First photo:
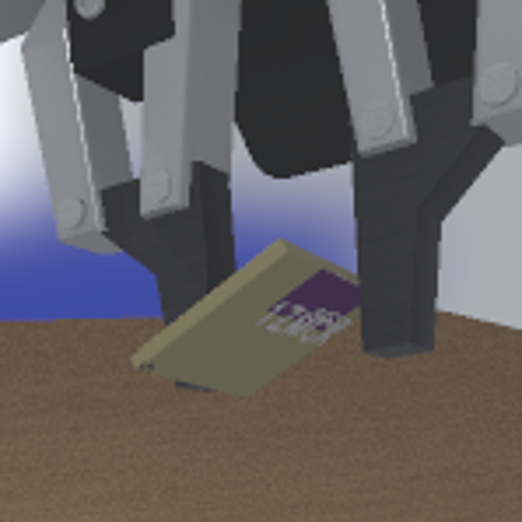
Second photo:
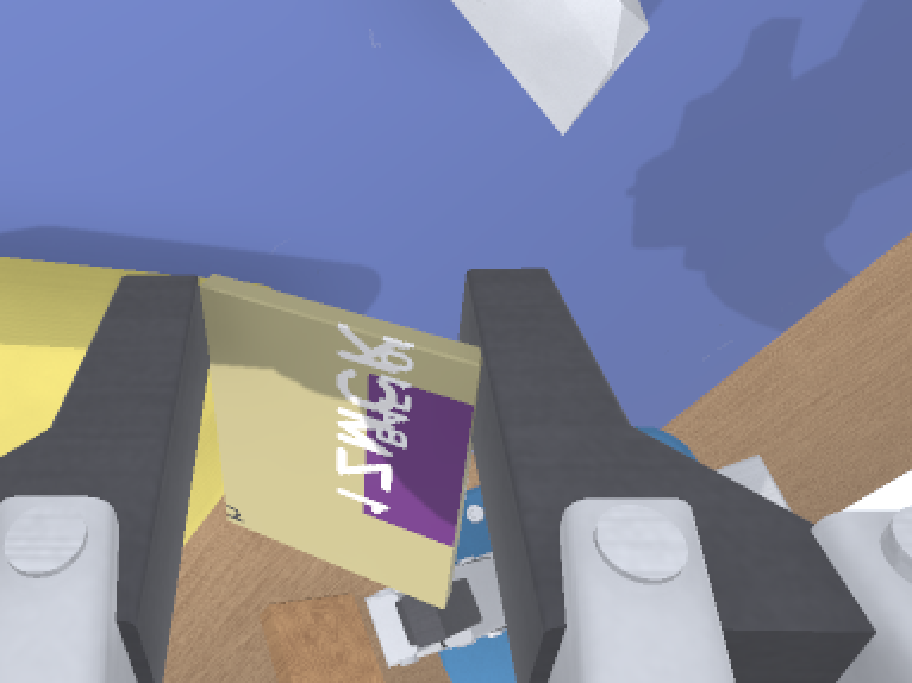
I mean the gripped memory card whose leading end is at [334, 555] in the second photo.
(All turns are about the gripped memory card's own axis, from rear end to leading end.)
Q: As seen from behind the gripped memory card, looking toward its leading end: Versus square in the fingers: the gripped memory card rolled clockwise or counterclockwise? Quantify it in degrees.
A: Clockwise, 25°
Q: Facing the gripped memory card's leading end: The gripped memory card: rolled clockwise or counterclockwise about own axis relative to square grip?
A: Counterclockwise
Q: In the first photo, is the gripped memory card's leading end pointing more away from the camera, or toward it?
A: Toward
